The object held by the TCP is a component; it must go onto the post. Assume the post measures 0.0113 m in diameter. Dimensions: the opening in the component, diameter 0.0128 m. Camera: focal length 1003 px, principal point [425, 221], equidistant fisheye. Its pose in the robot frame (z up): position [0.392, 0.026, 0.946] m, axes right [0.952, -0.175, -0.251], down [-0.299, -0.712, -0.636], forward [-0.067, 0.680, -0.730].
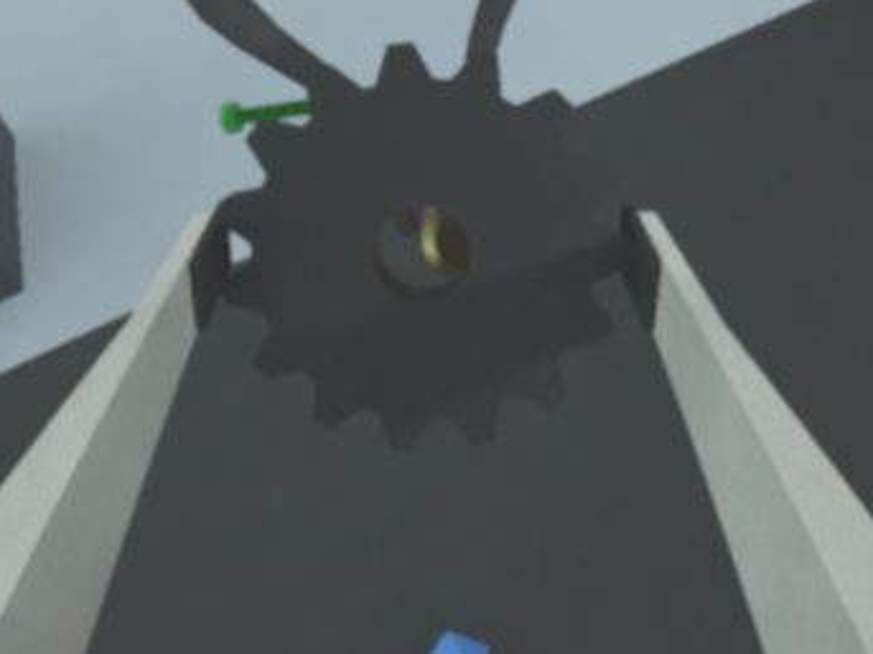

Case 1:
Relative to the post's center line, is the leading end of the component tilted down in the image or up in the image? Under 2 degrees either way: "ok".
ok

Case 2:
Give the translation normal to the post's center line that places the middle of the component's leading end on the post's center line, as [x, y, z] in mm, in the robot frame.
[5.0, -1.0, -1.4]

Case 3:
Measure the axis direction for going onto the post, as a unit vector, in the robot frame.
[-0.02, 0.79, -0.61]

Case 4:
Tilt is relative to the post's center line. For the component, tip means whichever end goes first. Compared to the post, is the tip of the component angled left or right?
Right.

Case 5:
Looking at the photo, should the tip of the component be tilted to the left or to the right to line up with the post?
To the left.

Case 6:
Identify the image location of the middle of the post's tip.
[462, 241]

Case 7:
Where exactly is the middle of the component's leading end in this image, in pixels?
[425, 243]

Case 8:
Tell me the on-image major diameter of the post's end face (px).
57

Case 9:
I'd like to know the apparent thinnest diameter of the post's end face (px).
55

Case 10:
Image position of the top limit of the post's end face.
[462, 213]

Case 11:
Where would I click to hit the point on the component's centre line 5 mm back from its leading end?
[423, 249]

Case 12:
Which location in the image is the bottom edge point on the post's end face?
[462, 268]

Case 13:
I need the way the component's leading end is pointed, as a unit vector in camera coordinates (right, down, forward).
[0.06, -0.16, 0.99]

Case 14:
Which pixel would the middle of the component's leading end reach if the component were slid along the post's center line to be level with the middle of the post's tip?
[425, 240]

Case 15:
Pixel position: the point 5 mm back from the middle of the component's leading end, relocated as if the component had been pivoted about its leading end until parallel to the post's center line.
[425, 249]
